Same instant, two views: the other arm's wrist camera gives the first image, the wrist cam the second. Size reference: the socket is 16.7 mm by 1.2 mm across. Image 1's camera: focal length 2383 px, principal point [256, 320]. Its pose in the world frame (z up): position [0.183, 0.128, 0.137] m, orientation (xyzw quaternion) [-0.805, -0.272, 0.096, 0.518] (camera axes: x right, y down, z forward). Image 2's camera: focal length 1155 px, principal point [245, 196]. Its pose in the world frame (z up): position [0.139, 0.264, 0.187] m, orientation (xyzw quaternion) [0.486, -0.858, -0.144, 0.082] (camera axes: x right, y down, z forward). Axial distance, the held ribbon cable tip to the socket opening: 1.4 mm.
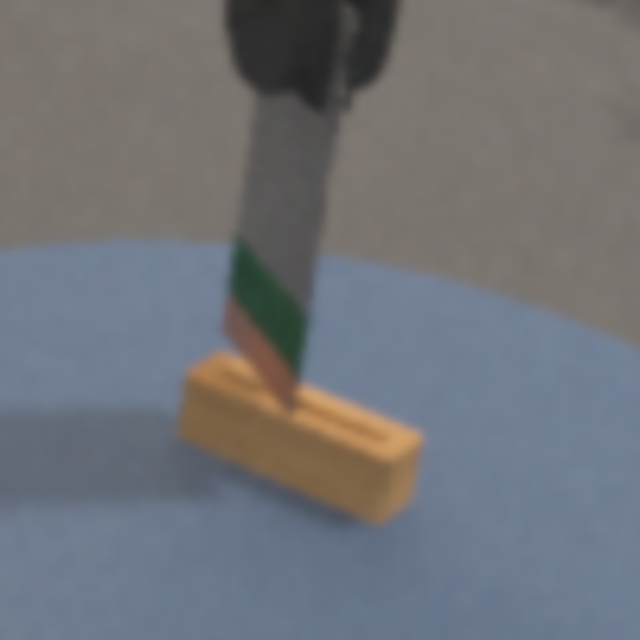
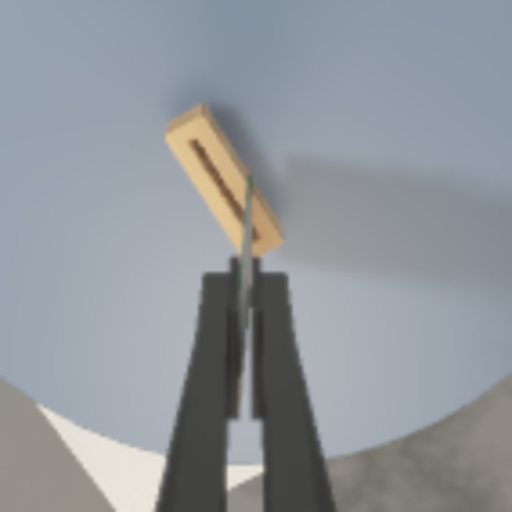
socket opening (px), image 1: [302, 404]
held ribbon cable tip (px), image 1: [257, 372]
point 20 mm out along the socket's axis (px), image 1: [335, 197]
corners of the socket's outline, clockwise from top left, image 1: [220, 373], [227, 368], [387, 435], [380, 440]
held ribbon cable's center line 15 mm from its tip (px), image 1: [279, 219]
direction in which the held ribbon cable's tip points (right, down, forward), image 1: [-0.13, 0.89, 0.44]
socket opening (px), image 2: [225, 190]
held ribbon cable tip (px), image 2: [245, 221]
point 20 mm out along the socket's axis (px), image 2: [222, 244]
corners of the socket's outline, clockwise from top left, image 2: [188, 142], [196, 138], [260, 237], [252, 241]
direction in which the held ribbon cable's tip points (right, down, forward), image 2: [0.00, -0.33, 0.95]
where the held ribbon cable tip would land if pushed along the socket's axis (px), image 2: [245, 218]
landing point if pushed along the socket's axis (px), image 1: [255, 385]
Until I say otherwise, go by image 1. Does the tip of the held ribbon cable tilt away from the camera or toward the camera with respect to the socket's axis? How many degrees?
0.0°
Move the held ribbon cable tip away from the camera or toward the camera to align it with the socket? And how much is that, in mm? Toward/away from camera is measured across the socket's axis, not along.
2.0 mm toward
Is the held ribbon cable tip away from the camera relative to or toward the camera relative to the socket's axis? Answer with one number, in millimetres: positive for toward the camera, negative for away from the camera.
-2.0
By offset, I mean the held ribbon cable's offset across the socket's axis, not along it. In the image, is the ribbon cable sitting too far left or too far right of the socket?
Left
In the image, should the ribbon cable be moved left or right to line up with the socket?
Right
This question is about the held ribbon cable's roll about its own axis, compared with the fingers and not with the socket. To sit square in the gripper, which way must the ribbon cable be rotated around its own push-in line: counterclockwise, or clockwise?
It must be rotated counterclockwise, by 4.2 degrees.
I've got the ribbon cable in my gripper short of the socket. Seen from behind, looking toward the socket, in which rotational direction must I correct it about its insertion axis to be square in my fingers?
Counter-clockwise
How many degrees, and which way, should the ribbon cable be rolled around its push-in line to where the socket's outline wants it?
35.1° counterclockwise.
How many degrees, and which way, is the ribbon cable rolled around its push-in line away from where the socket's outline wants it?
35.1° clockwise.
